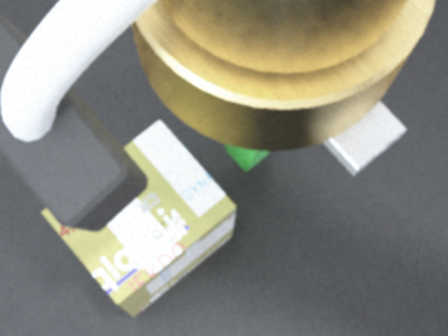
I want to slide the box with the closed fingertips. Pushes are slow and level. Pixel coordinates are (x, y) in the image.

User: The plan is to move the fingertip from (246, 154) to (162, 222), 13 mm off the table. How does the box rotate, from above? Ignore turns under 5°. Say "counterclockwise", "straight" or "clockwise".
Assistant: straight
